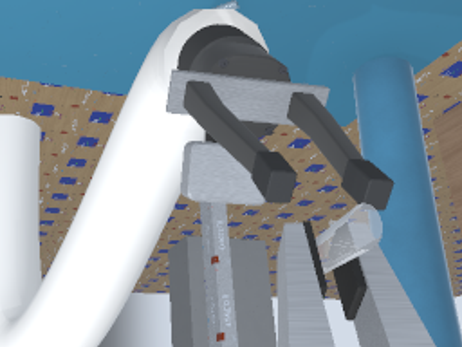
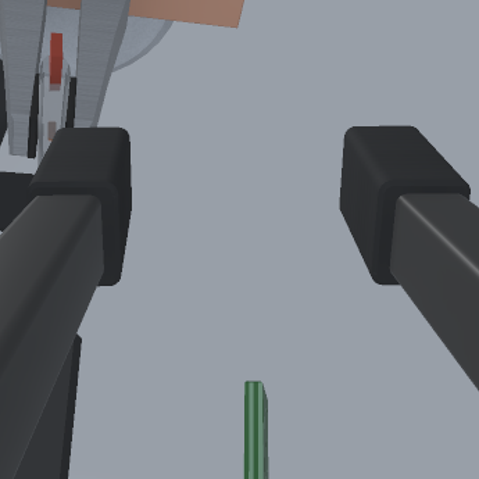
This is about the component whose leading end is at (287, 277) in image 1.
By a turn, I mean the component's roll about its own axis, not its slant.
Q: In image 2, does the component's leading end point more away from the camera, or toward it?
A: toward
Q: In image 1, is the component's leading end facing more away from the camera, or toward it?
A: away
